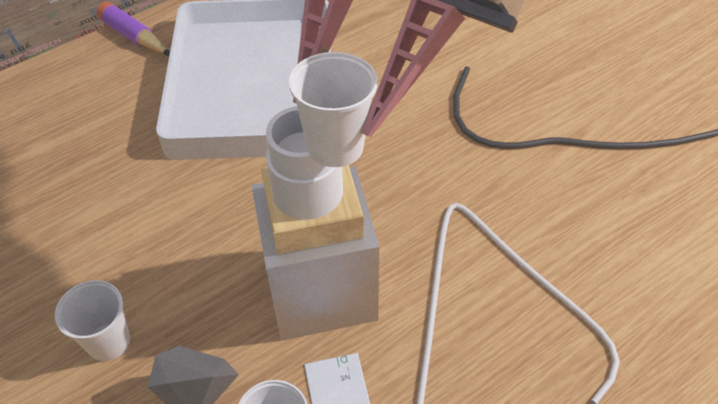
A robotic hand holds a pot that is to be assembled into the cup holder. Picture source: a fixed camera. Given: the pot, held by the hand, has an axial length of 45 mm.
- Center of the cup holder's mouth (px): (300, 130)
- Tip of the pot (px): (335, 147)
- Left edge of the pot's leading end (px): (307, 149)
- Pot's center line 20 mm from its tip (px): (334, 118)
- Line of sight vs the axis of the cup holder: 43.7 degrees
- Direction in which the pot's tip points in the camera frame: [0.00, 0.65, 0.76]
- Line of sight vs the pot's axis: 44.7 degrees
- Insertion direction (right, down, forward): [0.01, 0.61, 0.79]
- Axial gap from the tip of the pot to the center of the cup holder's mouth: 3.3 mm
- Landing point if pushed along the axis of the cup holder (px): (335, 151)
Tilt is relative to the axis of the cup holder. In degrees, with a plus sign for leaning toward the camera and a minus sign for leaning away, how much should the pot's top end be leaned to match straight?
+2.5°
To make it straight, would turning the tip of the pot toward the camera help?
No
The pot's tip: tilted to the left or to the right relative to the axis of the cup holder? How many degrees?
Left, 1.1 degrees
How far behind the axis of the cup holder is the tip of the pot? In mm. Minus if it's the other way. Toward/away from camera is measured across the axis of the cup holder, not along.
-16.7
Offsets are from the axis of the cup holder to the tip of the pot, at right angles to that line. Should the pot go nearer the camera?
No
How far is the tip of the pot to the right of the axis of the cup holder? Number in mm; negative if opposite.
+17.2
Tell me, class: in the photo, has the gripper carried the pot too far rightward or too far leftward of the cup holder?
It has carried it too far rightward.
